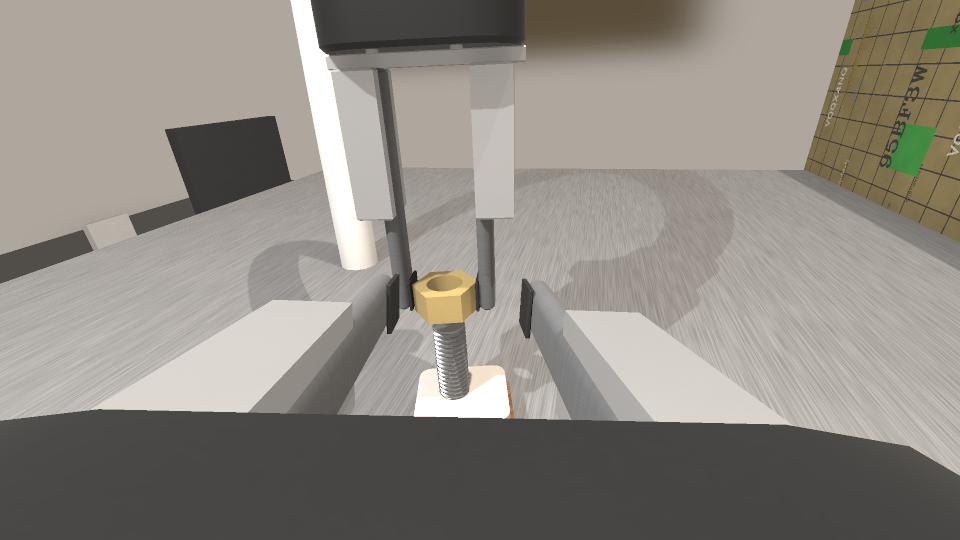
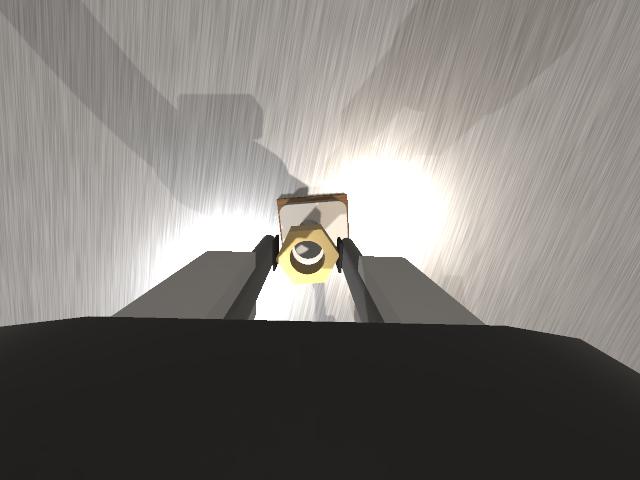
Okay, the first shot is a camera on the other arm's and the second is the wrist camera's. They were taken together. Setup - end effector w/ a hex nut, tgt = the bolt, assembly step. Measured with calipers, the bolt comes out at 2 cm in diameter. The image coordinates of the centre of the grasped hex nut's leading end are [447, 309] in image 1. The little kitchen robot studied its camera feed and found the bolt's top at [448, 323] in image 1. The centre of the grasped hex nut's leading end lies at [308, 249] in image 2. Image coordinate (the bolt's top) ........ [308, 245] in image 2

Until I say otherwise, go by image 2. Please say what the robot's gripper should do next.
It's lined up and straight, so push it straight on.
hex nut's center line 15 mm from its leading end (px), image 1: [444, 286]
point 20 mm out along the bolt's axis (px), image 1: [445, 293]
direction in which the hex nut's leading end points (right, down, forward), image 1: [0.06, 0.89, 0.45]
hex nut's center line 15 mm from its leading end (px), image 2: [307, 256]
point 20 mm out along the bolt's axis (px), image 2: [307, 254]
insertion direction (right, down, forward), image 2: [-0.03, -0.24, 0.97]
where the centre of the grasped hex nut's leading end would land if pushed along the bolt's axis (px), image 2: [308, 245]
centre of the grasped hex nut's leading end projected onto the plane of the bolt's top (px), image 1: [448, 323]
